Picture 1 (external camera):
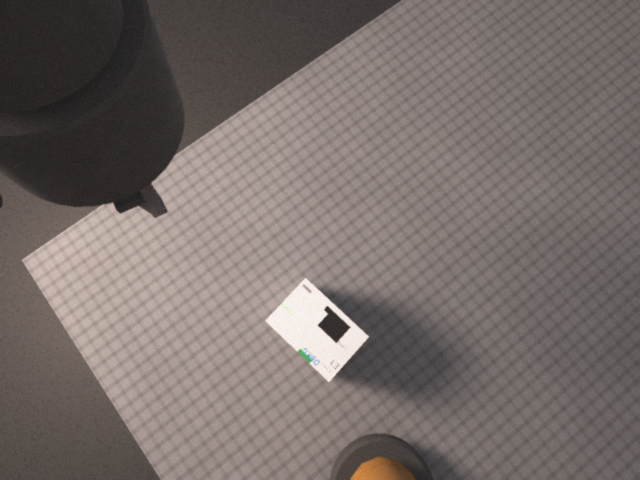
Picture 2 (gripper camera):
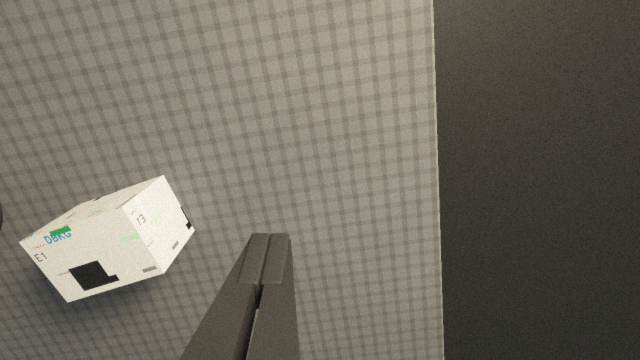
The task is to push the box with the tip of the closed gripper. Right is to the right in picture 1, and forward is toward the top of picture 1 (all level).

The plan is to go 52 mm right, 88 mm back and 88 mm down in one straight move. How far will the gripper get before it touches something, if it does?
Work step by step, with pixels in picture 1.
Path of the gripper's tip: (158, 208) to (246, 335)
Height above the table: 129 mm to 42 mm
Nothing is in the way.
Answer: All the way
